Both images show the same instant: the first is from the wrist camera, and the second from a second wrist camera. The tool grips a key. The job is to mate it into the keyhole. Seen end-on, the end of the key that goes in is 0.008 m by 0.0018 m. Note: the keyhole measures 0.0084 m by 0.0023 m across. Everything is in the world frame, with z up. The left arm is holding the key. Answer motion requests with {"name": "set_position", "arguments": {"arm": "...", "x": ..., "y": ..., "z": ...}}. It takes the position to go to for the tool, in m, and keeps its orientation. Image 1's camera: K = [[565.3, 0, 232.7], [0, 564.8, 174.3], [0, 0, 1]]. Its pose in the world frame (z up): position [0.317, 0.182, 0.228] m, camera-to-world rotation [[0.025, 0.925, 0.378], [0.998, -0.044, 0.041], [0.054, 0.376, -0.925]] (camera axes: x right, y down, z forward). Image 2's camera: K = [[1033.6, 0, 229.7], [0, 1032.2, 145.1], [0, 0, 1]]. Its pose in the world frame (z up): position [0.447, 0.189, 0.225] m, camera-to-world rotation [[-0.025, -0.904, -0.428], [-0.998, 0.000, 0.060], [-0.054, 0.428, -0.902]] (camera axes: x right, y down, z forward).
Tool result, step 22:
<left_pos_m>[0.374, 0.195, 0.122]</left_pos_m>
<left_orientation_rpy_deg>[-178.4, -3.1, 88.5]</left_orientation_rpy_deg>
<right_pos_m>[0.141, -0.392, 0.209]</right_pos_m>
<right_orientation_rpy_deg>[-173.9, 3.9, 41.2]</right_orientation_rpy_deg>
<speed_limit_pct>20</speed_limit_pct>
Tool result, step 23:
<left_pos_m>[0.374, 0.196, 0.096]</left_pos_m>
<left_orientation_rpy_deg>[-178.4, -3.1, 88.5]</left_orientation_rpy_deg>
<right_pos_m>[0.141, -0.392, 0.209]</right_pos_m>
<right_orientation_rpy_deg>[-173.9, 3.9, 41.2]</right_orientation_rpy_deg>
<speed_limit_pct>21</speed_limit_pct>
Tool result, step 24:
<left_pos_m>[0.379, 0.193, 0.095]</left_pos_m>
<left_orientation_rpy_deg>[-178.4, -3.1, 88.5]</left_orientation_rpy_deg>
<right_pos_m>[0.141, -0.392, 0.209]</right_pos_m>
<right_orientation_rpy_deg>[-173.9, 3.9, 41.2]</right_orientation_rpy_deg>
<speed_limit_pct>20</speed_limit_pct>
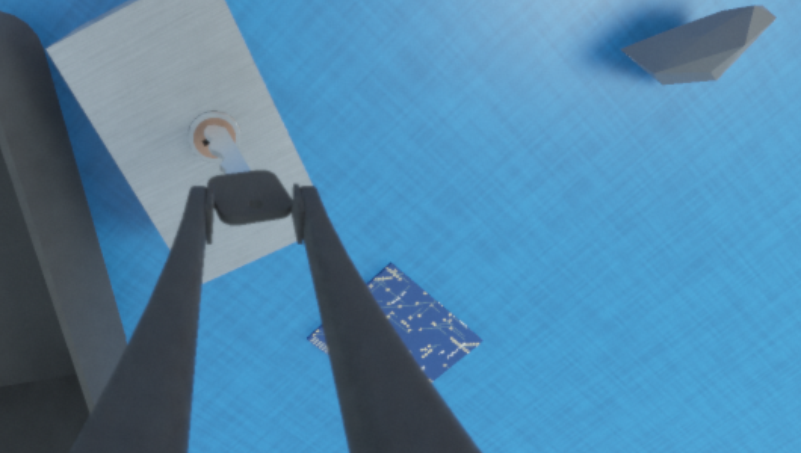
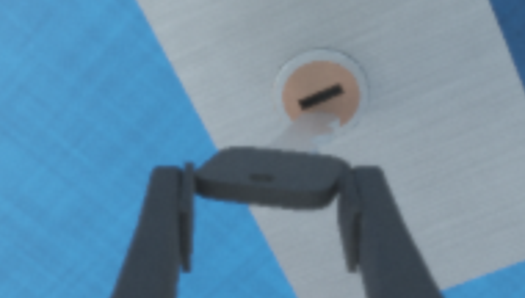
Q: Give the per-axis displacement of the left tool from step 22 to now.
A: [0.005, -0.002, -0.027]
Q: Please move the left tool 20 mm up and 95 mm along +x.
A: {"name": "set_position", "arguments": {"arm": "left", "x": 0.474, "y": 0.193, "z": 0.115}}
